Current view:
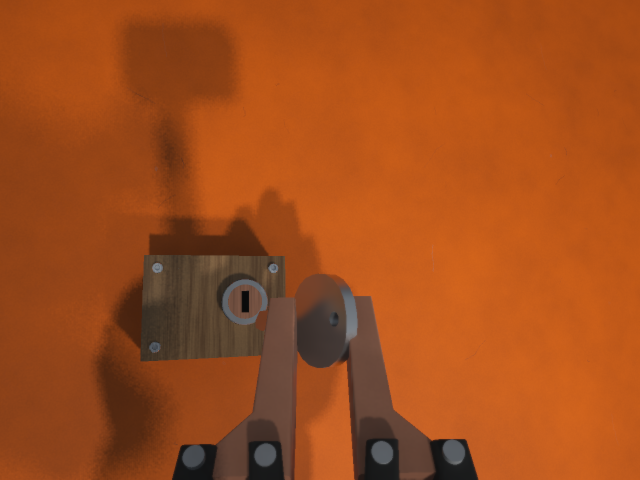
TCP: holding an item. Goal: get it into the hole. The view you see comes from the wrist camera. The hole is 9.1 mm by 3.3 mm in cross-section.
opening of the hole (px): x=245, y=301
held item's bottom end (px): x=259, y=323
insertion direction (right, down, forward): [-0.28, 0.15, 0.95]
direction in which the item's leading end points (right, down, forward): [-0.59, 0.17, 0.79]
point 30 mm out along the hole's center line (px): x=255, y=299
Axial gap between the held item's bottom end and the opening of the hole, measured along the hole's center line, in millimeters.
Unclear when looking along the axis: probably 24 to 45 mm. A side view would help.
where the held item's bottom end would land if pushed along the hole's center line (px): x=245, y=321
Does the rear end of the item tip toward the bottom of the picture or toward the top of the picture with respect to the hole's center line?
up
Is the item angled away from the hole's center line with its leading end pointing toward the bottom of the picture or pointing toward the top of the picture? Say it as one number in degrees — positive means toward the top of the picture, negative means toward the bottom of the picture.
-3
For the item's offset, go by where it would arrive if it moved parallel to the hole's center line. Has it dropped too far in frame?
Yes
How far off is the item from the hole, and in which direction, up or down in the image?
8.5 mm down
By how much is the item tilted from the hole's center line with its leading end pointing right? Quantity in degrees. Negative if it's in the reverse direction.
-20
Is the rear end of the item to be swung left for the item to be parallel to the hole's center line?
yes
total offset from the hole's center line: 8.5 mm
